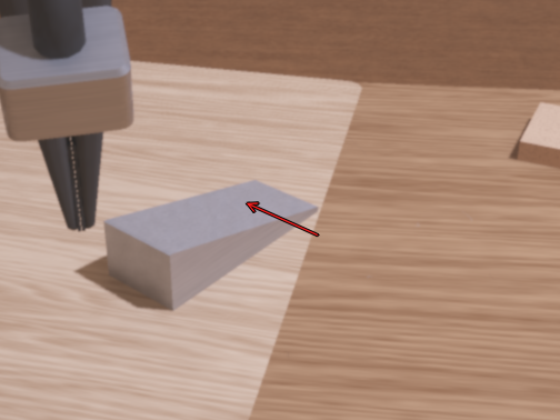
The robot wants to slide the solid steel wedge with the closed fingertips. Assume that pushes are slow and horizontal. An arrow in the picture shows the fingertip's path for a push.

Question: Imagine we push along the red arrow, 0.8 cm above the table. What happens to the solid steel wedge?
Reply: It slides, and turns counterclockwise by about 25° (seen from above).
